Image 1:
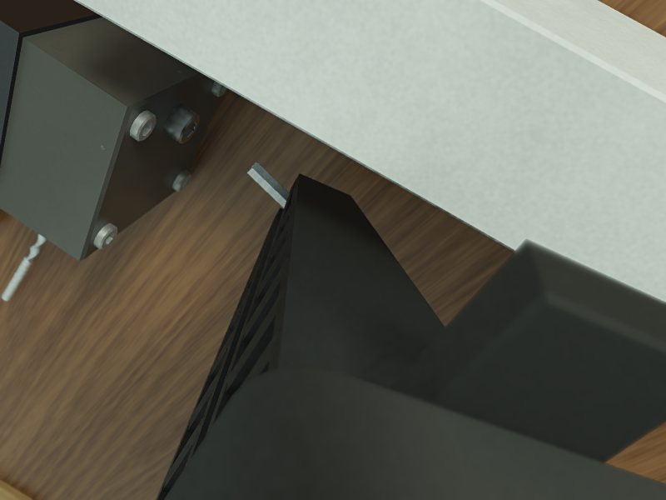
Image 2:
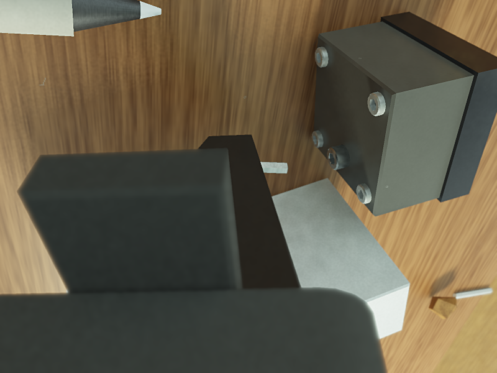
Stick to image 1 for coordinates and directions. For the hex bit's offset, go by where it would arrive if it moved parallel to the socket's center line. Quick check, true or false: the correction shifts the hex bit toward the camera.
True
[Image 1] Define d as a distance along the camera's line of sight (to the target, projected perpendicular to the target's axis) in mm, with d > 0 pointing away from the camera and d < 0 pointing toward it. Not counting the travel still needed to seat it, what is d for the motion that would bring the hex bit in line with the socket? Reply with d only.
-1.2
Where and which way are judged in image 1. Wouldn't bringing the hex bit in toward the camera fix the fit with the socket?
Yes
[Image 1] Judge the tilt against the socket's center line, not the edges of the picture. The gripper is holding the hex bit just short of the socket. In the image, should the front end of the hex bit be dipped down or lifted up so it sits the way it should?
down
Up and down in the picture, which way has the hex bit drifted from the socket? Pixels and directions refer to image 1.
Up
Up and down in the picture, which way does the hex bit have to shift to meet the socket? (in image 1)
Down
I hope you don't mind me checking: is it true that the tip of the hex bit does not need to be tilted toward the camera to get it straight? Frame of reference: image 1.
Yes
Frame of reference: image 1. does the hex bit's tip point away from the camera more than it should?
no
